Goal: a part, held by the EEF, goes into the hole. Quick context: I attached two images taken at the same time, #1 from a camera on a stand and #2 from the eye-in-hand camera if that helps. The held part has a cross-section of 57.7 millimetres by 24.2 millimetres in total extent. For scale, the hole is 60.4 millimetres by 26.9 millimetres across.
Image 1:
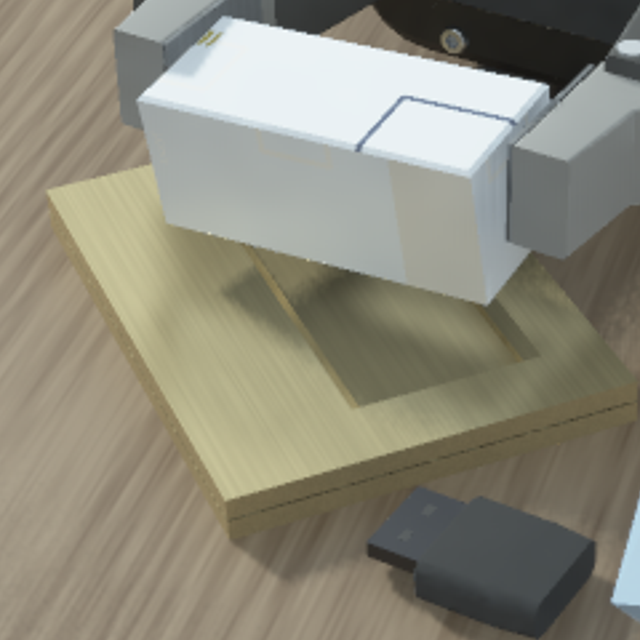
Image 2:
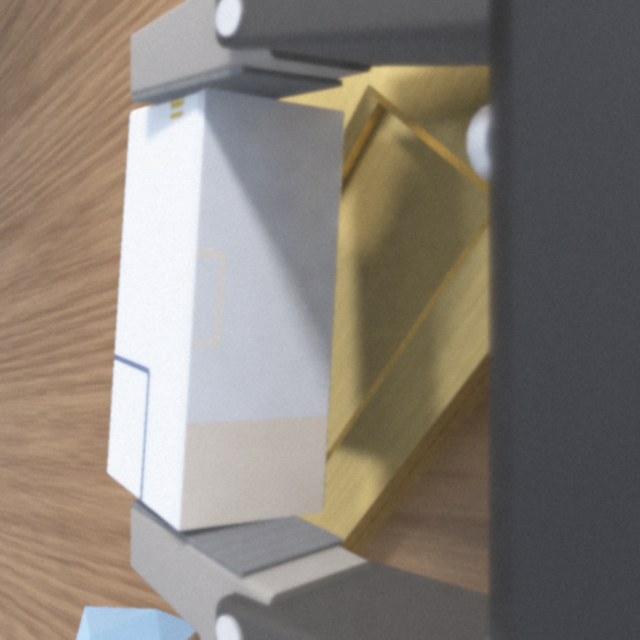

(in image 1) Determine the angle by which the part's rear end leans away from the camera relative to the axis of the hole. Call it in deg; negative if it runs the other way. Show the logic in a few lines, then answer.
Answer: If it were straight, the part would be seen about 57° from end-on
It's seen about 54° from end-on
Its rear end leans 57 - 54 = 3° towards the camera, so its leading end points away from the camera
Answer: -3
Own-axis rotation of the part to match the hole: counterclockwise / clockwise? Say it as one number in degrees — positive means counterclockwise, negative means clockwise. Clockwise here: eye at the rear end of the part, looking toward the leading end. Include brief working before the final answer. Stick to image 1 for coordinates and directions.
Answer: Across its leading end, its midline runs from (212, 184) to (521, 260)
Matched to the hole, that would run from (297, 133) to (433, 318)
So it's rolled about 37° counterclockwise
Answer: -37
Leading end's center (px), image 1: (362, 221)
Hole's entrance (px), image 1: (366, 271)
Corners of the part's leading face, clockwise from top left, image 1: (249, 145), (555, 217), (485, 305), (173, 224)
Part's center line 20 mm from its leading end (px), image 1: (343, 114)
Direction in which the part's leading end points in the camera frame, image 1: [0.11, 0.72, 0.68]
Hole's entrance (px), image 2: (333, 301)
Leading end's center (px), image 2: (289, 301)
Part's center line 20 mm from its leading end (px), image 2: (176, 298)
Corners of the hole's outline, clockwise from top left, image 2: (370, 100), (487, 202), (300, 482), (229, 367)
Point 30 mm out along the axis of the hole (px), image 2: (179, 309)
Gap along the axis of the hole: 9.4 mm
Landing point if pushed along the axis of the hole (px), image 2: (332, 299)
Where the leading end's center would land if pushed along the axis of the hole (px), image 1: (364, 271)
